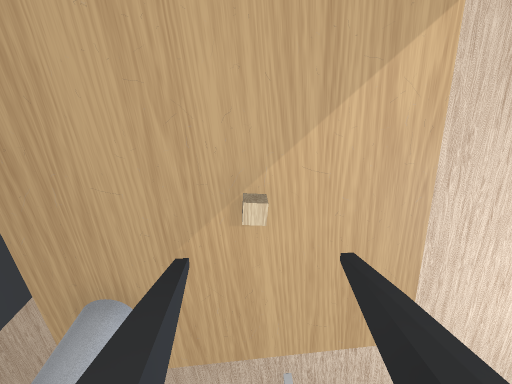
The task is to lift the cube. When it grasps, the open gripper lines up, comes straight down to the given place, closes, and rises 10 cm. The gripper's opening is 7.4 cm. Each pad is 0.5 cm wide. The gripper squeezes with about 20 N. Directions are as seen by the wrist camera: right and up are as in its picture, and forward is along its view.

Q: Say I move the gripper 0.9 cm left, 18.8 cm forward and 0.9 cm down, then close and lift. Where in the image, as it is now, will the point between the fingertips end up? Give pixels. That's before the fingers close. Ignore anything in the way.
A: (251, 227)

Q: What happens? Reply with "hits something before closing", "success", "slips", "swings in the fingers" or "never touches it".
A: never touches it

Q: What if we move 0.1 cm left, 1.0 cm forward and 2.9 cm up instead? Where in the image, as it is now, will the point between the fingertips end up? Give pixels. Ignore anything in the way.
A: (263, 199)

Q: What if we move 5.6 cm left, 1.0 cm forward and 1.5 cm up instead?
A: (158, 226)

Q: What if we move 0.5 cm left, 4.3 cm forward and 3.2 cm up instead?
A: (256, 193)

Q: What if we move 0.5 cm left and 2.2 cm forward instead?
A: (255, 249)
